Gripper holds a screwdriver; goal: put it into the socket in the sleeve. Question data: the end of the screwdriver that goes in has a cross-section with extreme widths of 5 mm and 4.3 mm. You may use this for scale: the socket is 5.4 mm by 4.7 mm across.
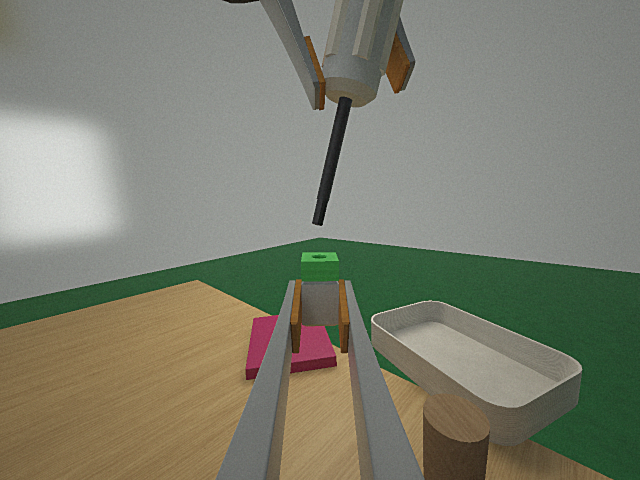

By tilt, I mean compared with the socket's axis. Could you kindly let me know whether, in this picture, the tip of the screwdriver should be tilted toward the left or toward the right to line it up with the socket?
The tip should be tilted toward the right.
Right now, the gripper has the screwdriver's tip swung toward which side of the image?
Left
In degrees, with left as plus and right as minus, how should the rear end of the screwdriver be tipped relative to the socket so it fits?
+13°
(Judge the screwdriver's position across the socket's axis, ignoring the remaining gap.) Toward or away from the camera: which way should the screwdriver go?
Toward the camera
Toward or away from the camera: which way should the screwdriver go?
Toward the camera
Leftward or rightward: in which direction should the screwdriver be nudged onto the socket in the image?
Rightward
